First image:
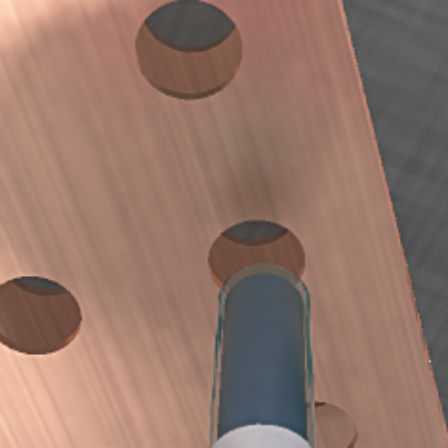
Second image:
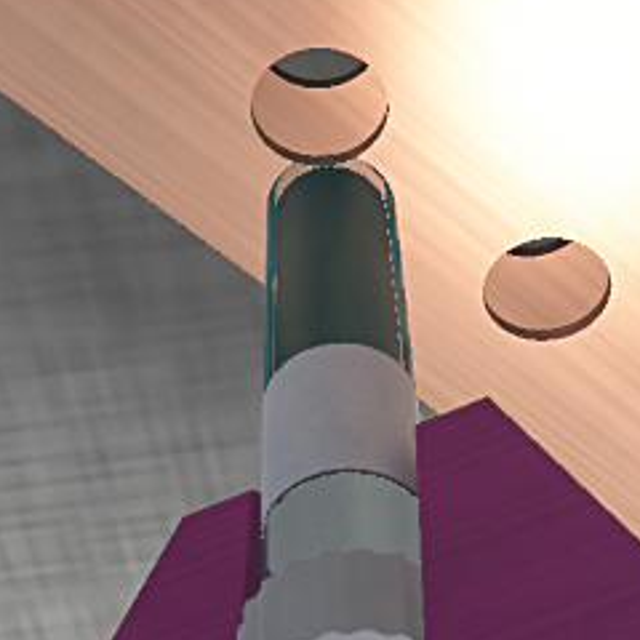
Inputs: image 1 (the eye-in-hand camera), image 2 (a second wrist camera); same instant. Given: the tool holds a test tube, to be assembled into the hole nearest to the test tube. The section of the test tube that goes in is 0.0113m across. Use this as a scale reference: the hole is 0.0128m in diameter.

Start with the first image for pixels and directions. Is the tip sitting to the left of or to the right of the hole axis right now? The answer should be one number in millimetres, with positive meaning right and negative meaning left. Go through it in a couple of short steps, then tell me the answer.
Tip at (264, 298), hole at (256, 262)
Gap along the axis ≈ 12.2 mm
Pushed straight in, it lands at (260, 245)
Its miss has a component of 5.2 px right
Scale that way ≈ 7.66 px/mm
Offset = 5.2 / 7.66 = 0.7 mm
Answer: 0.7
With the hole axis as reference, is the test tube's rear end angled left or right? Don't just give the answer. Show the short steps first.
Tip at (264, 298)
20 mm back along its center line: (262, 407)
If it were straight, that would be at (270, 400)
The difference has a component of 8.1 px left
At about 9.16 px/mm, that's 8.1 / 9.16 = 0.9 mm
Its rear end leans asin(0.9 / 20) = 3° that way, so its tip points right
Answer: Left
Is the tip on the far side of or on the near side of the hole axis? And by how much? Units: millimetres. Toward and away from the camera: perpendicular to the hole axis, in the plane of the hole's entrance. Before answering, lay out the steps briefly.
The first image: tip at (264, 298), hole at (256, 262)
The second image: tip at (330, 204), hole at (319, 108)
Let g be the gap along the axis, d the offset away from the first image's camera, and s the offset to the right in the first image
s ≈ 0.7 mm
In the first image it looks 4.4 mm out along the axis: 0.54 g + 0.84 d = 4.4
In the second image it looks 8.4 mm out along the axis: 0.52 g - 0.71 d + 0.48 s = 8.4
Solving: g = 12.1 mm, d = -2.5 mm
Answer: Near side, 2.5 mm
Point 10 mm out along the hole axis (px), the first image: (259, 305)
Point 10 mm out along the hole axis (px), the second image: (320, 167)
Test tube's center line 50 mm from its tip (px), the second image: (350, 608)
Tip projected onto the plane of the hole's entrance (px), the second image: (328, 130)
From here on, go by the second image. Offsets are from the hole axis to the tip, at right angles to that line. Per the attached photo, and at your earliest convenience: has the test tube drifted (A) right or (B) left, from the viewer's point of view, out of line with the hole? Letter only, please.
A
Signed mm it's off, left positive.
-0.8 mm
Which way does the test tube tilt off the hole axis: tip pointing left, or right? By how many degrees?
Left, 1 degree
